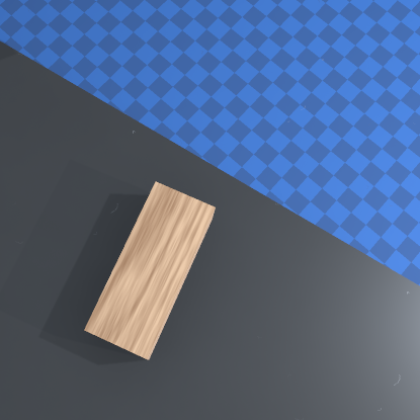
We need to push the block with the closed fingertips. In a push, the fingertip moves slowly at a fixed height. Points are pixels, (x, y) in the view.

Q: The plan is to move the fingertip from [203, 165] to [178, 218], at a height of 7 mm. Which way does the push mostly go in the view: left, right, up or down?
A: down

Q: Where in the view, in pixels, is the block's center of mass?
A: [152, 271]

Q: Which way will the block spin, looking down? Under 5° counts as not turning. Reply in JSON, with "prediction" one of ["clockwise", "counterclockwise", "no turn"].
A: {"prediction": "no turn"}
